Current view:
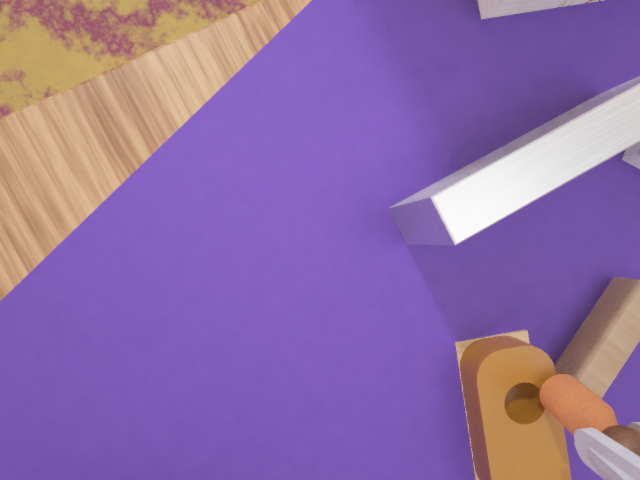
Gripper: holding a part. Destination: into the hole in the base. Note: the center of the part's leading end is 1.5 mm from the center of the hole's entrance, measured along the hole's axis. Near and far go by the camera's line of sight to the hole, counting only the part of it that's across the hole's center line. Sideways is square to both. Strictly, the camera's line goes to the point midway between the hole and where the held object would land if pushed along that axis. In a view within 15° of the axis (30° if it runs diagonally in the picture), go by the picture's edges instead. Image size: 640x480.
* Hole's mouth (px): [524, 403]
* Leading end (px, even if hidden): [558, 392]
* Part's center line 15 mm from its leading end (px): [584, 414]
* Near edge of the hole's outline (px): [507, 392]
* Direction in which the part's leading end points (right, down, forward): [-0.05, -0.18, 0.98]
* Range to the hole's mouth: 20.1 cm
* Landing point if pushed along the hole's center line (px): [556, 390]

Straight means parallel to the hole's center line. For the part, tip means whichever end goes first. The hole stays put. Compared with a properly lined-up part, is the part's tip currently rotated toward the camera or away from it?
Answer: The tip is rotated 7° toward the camera.

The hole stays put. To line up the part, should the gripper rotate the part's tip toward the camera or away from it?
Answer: Rotate the tip 7° away from the camera.

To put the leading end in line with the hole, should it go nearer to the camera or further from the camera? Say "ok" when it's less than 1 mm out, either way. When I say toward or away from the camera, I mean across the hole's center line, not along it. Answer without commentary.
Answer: Nearer

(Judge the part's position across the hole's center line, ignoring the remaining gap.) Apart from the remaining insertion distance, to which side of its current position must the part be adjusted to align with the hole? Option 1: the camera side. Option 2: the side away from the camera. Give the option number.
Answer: 1

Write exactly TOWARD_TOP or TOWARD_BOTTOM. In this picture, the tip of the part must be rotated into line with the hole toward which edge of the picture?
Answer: TOWARD_BOTTOM

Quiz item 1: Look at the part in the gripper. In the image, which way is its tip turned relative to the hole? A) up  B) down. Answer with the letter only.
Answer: A
